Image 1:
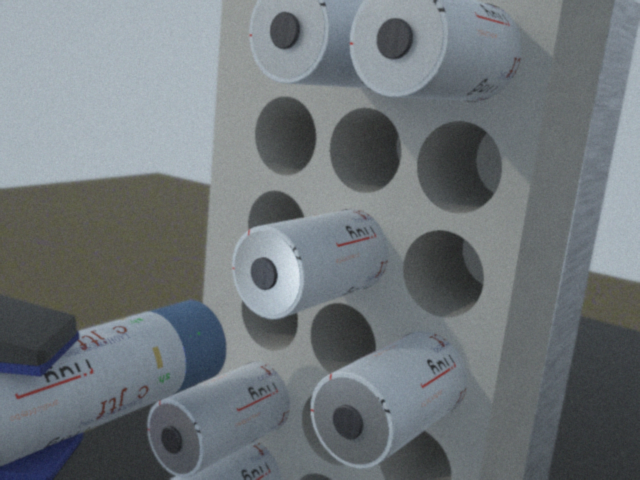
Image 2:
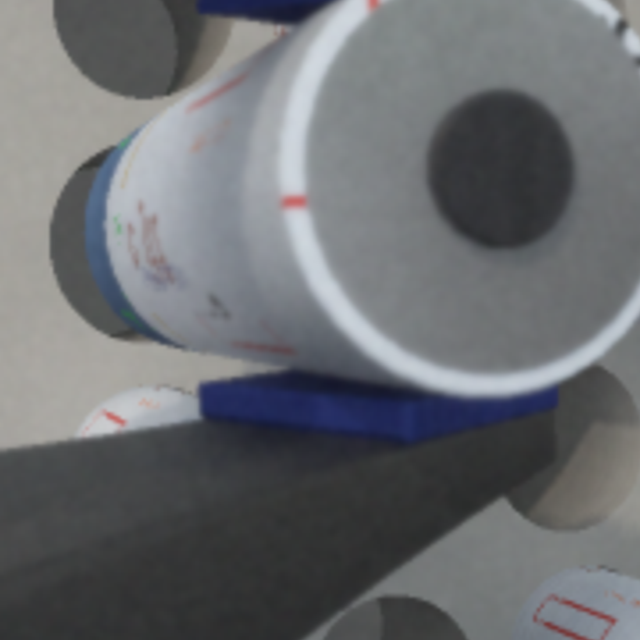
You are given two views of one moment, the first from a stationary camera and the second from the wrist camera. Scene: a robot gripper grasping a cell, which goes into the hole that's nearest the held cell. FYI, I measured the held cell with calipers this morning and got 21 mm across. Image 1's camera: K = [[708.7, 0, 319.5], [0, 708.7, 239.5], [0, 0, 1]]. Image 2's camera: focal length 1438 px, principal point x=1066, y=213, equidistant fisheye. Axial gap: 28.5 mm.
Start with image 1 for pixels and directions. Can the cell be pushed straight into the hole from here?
Yes. It's lined up and straight, so push it straight in.
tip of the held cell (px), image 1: x=197, y=339
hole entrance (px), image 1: x=269, y=314
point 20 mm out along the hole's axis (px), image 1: x=220, y=331
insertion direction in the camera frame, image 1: [0.59, -0.14, 0.80]
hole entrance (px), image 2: x=143, y=242
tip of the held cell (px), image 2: x=194, y=230
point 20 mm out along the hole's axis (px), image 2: x=176, y=234
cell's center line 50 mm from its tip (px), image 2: x=362, y=196
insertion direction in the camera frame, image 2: [-0.72, 0.05, 0.69]
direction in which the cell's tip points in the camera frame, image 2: [-0.72, 0.05, 0.69]
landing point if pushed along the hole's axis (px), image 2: x=143, y=241
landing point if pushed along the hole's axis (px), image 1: x=269, y=315
